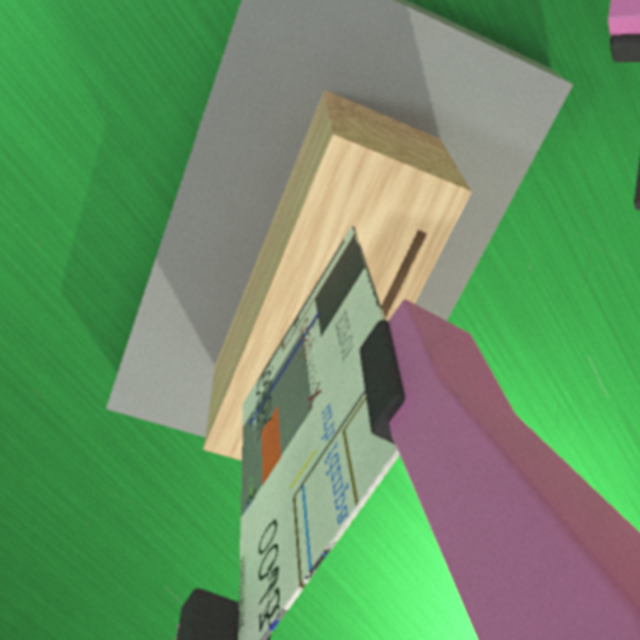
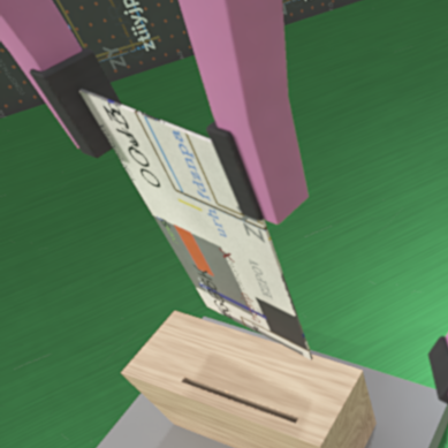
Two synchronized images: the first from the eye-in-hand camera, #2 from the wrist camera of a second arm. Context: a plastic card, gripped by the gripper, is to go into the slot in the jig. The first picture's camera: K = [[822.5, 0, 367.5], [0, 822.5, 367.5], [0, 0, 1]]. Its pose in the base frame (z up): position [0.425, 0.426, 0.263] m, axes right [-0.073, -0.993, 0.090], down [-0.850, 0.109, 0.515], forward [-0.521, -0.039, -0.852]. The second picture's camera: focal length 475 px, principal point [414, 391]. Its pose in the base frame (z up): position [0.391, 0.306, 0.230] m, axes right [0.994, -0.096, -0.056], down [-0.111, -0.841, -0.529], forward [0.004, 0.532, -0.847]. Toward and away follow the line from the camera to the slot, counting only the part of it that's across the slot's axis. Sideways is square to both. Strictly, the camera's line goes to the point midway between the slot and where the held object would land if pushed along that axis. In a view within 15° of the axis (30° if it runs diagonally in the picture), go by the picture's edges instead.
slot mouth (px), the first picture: [378, 322]
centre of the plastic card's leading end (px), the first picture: [296, 318]
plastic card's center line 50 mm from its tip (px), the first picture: [308, 429]
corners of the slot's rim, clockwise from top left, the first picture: [418, 229], [427, 233], [342, 405], [334, 402]
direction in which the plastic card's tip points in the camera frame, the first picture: [-0.12, -0.48, 0.87]
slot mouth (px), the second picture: [238, 399]
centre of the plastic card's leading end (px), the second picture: [258, 331]
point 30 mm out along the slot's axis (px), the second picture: [206, 355]
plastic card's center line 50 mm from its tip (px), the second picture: [210, 233]
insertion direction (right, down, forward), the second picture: [0.06, 0.53, 0.85]
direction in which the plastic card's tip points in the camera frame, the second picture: [0.01, 0.50, 0.87]
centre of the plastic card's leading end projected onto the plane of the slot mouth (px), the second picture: [270, 354]
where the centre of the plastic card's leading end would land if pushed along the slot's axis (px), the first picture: [295, 291]
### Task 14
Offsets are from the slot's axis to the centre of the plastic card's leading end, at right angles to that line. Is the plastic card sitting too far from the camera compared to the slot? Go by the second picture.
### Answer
Yes
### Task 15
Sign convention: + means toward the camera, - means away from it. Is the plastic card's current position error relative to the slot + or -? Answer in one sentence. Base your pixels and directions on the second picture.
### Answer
The error is -.
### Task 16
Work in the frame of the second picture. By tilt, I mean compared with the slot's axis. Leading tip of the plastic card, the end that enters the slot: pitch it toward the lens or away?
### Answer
Toward the lens
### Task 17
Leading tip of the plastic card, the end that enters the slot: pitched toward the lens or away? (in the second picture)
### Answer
Away
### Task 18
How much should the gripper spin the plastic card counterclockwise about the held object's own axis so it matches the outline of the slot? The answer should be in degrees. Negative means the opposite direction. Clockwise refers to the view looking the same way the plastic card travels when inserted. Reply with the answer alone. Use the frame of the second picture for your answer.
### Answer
8
